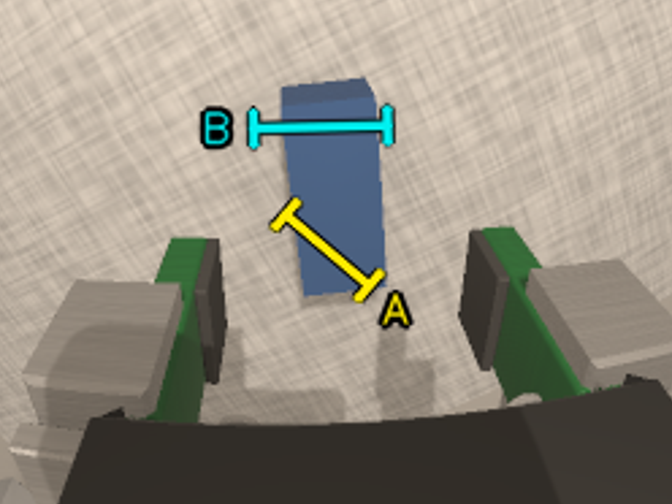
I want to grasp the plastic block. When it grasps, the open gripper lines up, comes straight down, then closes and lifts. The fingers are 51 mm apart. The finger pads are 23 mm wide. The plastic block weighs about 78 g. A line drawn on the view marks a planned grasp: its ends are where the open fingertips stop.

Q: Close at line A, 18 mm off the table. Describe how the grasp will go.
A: A finger hits the plastic block on the way in.
